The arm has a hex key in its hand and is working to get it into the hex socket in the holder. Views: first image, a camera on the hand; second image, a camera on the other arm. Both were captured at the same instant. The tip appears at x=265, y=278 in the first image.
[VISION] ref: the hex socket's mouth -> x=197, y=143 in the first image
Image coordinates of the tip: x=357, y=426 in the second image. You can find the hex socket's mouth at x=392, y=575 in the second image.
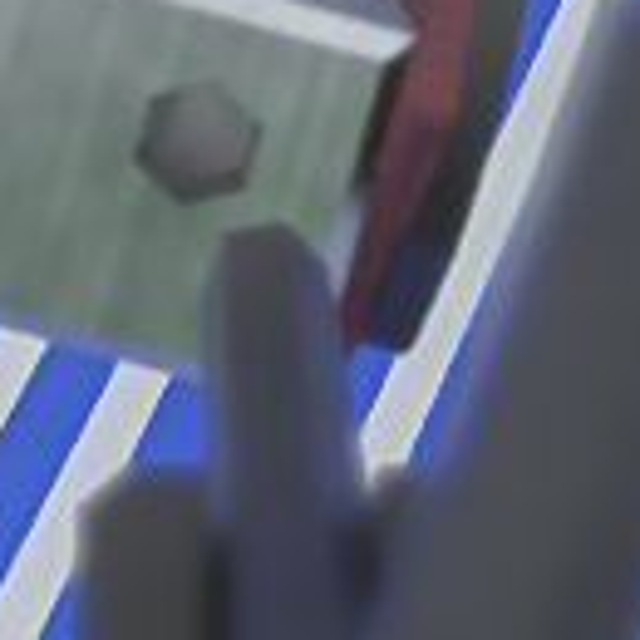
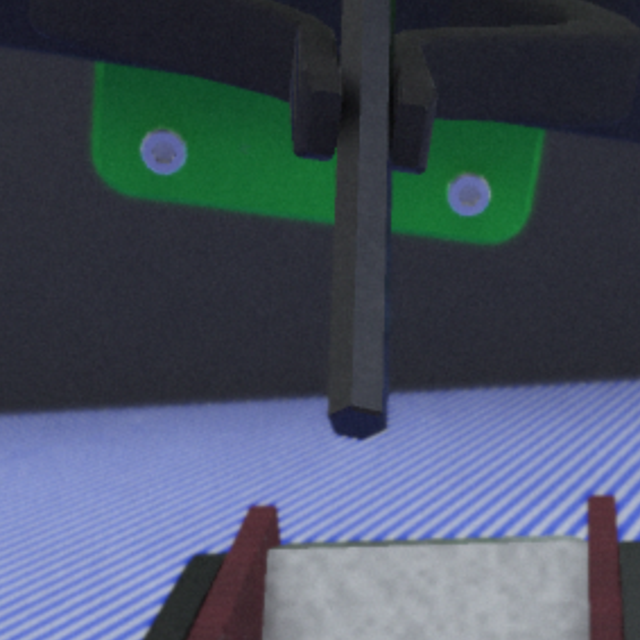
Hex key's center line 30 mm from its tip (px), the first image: x=290, y=556
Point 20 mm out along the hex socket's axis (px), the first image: x=192, y=244
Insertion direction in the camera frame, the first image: [0.01, -0.14, 0.99]
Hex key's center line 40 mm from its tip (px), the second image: x=368, y=29
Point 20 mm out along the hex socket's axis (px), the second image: x=400, y=336
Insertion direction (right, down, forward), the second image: [0.01, 0.90, -0.43]
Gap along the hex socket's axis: 13 mm
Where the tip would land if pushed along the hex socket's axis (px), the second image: x=350, y=588
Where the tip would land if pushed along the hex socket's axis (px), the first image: x=260, y=206
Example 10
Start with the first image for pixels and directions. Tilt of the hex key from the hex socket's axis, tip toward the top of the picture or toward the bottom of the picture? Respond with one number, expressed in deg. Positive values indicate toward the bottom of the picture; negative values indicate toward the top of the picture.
-2
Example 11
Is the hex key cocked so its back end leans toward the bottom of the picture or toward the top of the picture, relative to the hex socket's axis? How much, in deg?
Down, 2°
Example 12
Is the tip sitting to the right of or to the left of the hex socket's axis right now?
Right
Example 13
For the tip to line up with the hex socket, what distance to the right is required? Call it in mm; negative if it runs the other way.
-3
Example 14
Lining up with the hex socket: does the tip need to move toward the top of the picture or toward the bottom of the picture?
Up
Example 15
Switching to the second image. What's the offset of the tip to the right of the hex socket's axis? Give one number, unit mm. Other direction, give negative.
-3
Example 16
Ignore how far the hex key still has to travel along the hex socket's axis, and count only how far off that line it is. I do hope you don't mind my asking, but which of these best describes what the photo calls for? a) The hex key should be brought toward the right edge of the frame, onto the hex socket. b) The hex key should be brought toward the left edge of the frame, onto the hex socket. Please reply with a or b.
a
